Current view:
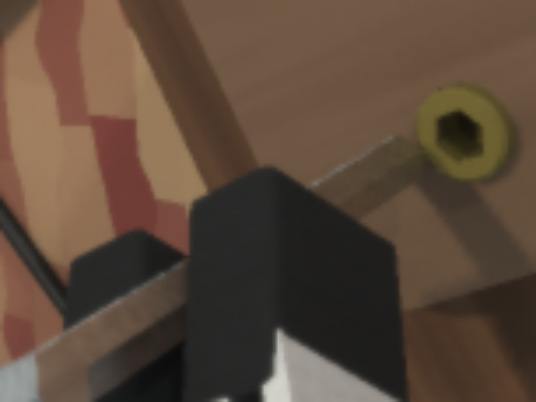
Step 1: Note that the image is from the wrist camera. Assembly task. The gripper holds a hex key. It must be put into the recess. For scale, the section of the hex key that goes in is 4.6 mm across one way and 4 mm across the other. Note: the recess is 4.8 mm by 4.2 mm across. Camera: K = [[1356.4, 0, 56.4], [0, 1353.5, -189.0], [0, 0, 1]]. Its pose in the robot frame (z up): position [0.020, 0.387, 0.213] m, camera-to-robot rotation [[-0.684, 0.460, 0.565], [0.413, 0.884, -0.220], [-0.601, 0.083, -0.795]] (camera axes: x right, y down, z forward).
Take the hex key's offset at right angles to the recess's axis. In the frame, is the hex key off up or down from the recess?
down
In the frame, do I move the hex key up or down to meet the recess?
up
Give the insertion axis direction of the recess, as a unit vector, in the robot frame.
[0.00, 0.00, -1.00]
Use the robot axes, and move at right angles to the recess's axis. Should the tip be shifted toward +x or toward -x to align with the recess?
-x
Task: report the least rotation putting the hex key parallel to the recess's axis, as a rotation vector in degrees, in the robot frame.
[-2, 0, 0]
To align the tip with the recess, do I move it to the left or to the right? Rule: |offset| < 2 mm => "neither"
Right
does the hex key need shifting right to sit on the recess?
yes
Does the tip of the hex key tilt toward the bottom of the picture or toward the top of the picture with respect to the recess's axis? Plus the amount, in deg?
1.3 degrees down
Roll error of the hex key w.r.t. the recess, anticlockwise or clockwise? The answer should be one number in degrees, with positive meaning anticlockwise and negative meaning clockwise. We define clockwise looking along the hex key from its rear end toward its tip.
3.1
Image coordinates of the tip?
(402,159)
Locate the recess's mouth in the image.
(458,136)
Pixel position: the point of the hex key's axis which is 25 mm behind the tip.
(260,249)
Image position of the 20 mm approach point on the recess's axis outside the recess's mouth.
(360,210)
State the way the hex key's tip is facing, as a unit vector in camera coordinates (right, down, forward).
[0.61, -0.06, 0.79]
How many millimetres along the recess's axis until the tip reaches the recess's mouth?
1 mm
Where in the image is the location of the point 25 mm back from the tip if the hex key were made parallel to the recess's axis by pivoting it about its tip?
(265,258)
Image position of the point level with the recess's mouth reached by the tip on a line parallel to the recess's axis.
(407,155)
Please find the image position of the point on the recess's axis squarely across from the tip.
(453,140)
